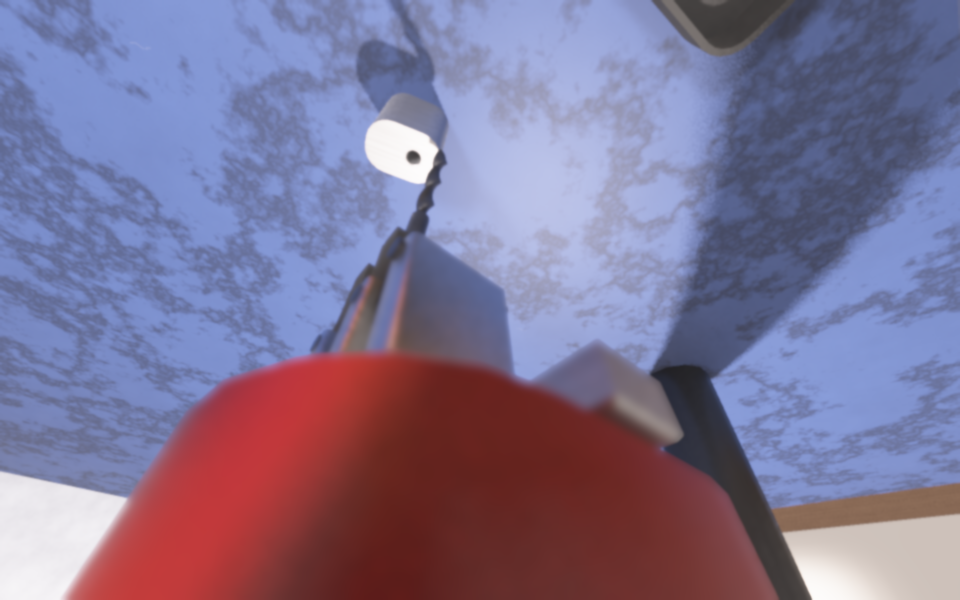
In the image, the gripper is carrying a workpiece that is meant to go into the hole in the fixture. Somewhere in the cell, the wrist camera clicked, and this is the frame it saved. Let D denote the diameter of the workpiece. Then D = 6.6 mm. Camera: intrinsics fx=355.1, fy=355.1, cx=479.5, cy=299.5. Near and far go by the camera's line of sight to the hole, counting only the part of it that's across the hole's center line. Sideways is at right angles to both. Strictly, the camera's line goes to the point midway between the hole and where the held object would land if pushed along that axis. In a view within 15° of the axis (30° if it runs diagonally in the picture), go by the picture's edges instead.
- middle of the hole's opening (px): [413, 158]
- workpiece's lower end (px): [442, 156]
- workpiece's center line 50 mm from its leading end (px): [419, 220]
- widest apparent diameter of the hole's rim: 16 px
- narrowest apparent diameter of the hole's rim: 14 px
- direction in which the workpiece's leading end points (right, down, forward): [0.08, -0.72, 0.69]
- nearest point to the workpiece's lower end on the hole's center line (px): [412, 160]
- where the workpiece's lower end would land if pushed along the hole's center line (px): [442, 154]
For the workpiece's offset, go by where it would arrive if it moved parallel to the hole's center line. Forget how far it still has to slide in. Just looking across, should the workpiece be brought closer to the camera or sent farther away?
farther away
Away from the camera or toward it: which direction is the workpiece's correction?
Away from the camera.
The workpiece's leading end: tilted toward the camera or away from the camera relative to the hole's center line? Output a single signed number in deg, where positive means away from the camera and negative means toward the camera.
-1.6
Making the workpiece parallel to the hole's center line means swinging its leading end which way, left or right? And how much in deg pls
left, 1.5°
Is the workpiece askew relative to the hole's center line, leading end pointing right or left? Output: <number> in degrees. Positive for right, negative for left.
+1.5
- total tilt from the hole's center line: 2.1°
